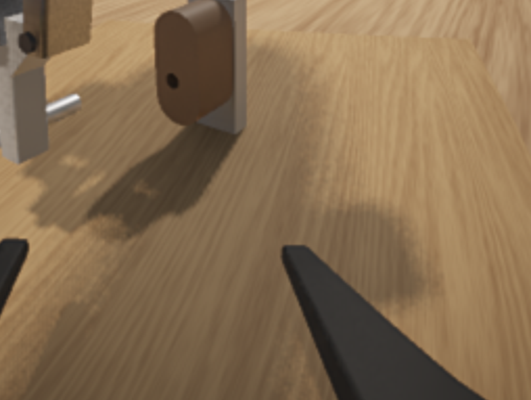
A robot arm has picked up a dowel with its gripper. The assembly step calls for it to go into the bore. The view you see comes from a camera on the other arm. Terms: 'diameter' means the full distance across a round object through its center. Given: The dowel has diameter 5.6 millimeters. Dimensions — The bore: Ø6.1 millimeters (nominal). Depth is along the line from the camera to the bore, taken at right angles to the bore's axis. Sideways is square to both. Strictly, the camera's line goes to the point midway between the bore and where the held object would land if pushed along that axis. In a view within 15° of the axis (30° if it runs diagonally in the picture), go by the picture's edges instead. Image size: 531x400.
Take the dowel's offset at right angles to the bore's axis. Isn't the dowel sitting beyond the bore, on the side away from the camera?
No

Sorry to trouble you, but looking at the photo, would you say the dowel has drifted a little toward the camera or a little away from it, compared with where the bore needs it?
toward

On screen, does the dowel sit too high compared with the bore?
Yes

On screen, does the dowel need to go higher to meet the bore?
No
